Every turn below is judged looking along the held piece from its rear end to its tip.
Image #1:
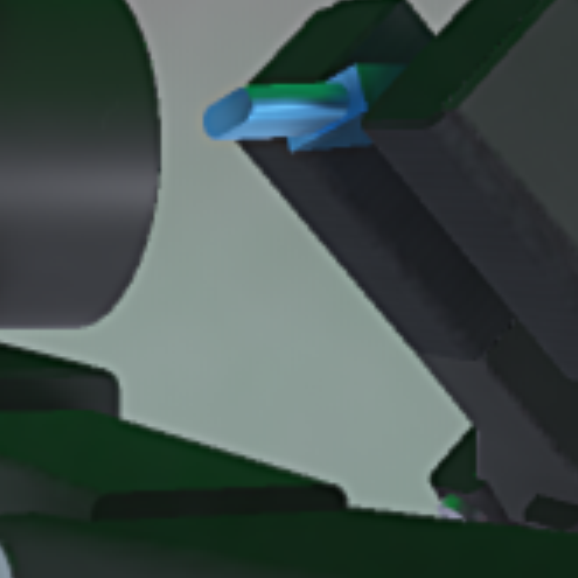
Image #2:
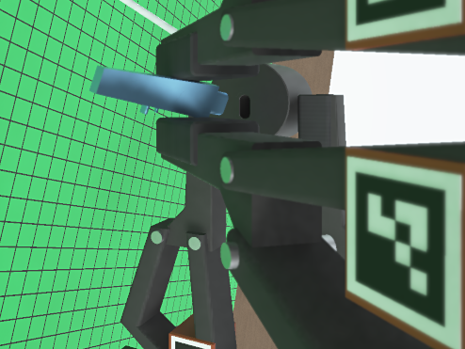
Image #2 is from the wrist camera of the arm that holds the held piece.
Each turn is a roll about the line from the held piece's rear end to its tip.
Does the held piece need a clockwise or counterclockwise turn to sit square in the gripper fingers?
counterclockwise

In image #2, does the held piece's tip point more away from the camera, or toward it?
away

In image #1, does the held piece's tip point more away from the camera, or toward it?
toward
